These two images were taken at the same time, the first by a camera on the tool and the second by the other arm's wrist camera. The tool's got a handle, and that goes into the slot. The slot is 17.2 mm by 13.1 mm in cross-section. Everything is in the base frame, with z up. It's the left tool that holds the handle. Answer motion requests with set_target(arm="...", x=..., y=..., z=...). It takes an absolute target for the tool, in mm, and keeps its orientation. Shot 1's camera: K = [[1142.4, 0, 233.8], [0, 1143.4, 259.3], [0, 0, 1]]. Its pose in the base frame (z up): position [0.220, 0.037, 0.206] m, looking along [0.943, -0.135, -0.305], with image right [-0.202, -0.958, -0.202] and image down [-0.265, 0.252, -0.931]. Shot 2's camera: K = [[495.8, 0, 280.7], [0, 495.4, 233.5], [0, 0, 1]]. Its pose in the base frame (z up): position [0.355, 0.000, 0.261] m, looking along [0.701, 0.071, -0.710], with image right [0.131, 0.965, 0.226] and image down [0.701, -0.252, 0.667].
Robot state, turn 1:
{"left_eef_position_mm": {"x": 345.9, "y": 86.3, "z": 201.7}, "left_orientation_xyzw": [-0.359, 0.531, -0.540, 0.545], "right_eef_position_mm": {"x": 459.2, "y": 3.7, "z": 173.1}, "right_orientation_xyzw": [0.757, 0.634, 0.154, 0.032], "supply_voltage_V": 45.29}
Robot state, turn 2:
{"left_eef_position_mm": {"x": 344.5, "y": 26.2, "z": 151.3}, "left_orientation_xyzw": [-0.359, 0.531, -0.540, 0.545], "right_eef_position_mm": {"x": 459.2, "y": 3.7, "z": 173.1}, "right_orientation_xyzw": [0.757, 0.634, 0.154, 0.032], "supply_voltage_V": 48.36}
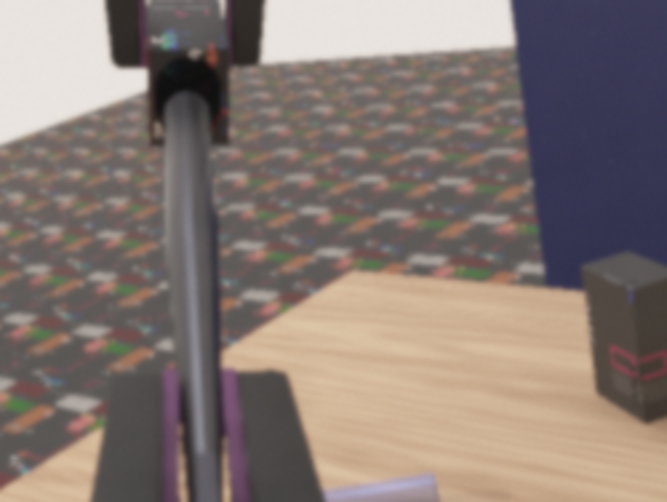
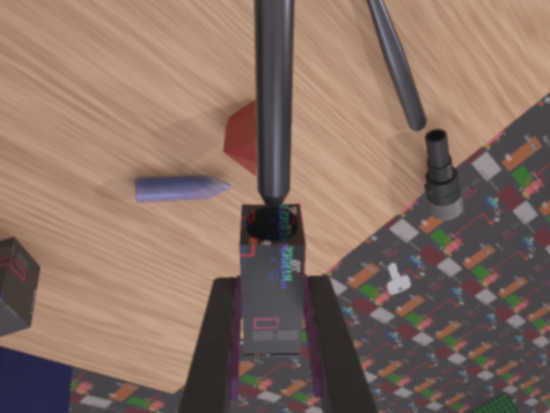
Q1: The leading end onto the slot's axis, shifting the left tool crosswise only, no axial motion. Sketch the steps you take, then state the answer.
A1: Now at {"x": 344.5, "y": 26.2, "z": 151.3}
Move by {"x": -0.3, "y": -0.6, "z": 1.0}
x: 344.5 - 0.3 = 344.2
y: 26.2 - 0.6 = 25.6
z: 151.3 + 1.0 = 152.3
Answer: set_target(arm="left", x=344.2, y=25.6, z=152.3)
